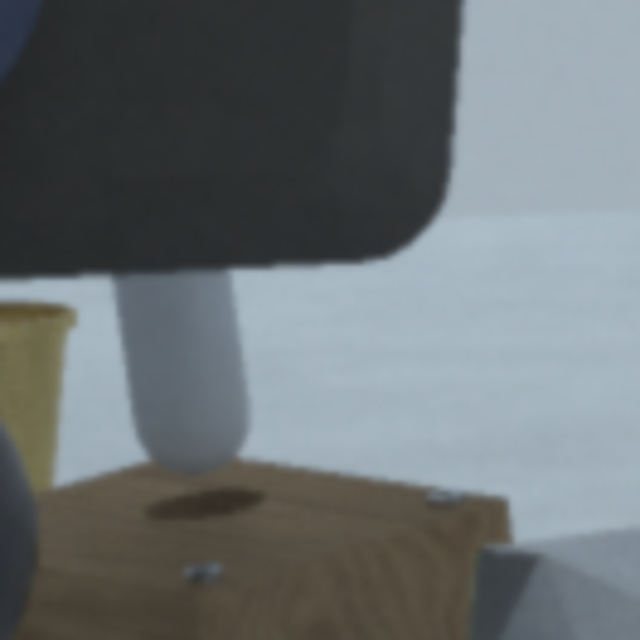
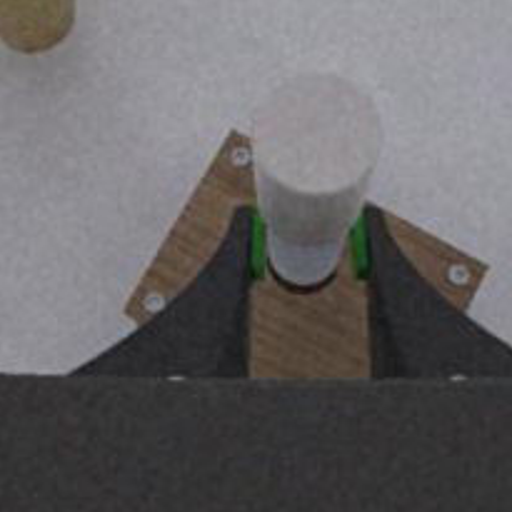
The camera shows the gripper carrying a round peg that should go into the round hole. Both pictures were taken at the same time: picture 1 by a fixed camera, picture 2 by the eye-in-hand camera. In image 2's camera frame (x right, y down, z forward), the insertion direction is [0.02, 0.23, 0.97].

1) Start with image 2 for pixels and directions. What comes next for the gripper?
It's lined up and straight, so slide it straight in.
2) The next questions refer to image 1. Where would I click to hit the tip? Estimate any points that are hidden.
(200, 472)
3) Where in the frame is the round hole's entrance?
(204, 504)
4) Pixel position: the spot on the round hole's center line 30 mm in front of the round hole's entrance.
(171, 276)
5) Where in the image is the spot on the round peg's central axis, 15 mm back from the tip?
(183, 359)
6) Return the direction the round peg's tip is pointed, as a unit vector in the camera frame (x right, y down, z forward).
[0.11, 0.95, 0.29]
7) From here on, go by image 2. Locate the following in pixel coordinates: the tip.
(303, 255)
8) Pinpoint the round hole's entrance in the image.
(303, 260)
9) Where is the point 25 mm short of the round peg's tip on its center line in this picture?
(306, 229)
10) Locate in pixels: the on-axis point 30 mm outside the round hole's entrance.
(306, 229)
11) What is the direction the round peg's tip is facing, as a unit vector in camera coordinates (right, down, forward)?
[0.02, 0.23, 0.97]
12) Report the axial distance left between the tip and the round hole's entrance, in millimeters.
4
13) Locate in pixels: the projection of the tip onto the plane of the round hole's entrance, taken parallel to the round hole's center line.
(303, 259)
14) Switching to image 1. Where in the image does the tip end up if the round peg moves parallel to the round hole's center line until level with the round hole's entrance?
(204, 504)
